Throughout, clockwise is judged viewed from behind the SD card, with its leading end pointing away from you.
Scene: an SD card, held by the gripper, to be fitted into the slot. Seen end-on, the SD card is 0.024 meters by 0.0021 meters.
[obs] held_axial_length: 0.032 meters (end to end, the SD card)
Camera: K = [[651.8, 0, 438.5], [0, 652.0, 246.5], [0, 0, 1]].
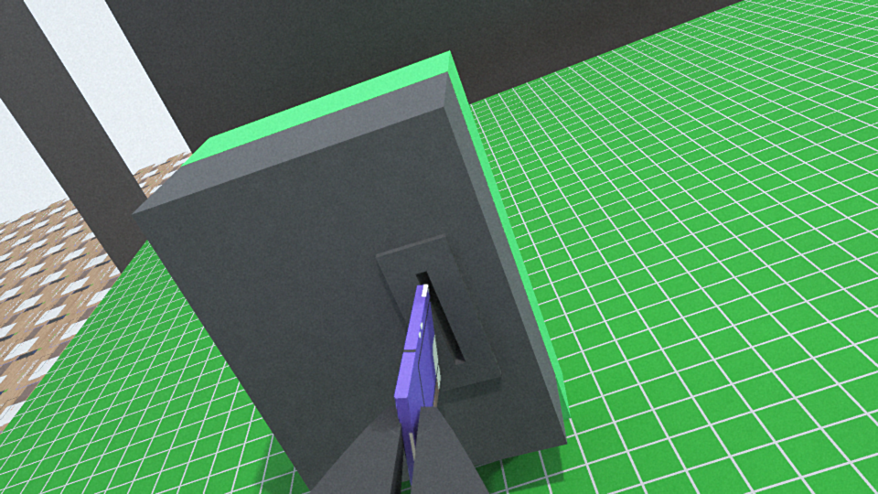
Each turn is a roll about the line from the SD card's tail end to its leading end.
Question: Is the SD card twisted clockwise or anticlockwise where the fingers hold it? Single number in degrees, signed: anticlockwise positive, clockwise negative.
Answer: 6
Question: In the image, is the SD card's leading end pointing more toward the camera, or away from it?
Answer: away
